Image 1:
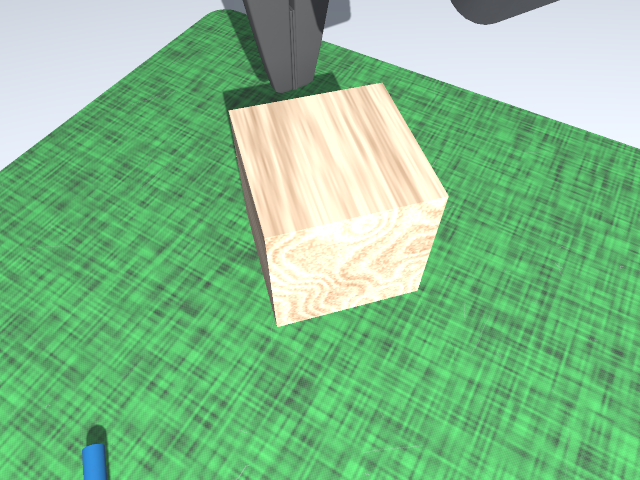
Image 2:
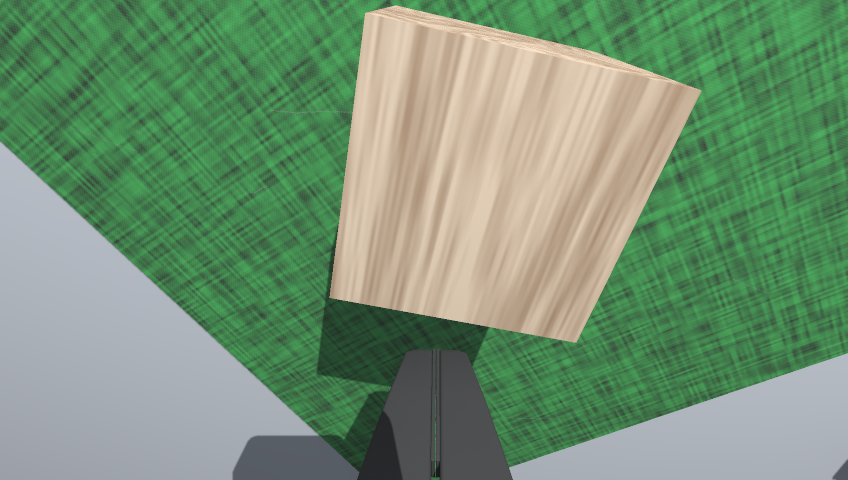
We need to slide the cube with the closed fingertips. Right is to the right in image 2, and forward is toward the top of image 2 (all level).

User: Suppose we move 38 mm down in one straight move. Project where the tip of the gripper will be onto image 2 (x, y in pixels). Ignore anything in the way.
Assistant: (436, 278)

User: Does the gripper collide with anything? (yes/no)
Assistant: no
